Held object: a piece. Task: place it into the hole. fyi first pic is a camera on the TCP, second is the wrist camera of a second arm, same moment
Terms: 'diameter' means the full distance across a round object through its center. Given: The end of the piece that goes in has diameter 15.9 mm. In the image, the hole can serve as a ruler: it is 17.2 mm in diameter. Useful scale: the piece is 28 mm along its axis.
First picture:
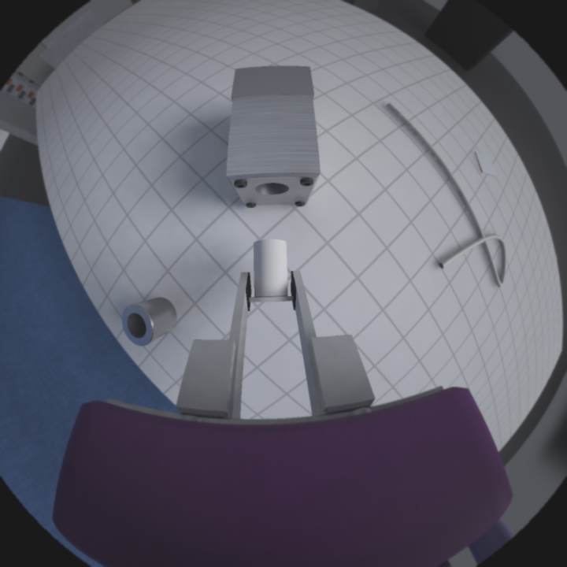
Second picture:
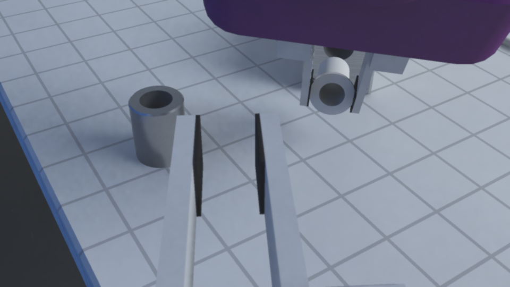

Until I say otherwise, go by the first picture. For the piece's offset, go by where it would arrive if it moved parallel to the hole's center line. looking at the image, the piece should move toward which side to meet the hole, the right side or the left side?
the right side
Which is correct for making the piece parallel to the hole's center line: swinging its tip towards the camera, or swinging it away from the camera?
towards
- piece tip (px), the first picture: (269, 243)
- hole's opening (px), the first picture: (272, 189)
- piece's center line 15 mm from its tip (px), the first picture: (270, 274)
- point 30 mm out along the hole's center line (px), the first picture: (273, 247)
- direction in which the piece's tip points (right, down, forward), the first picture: [-0.03, -1.00, 0.04]
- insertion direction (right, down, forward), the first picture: [-0.02, -1.00, -0.08]
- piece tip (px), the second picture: (333, 71)
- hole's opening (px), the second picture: (338, 46)
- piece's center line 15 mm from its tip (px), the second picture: (332, 83)
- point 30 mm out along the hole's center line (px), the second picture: (336, 74)
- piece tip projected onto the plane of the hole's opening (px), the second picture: (336, 46)
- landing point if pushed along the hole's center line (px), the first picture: (269, 189)
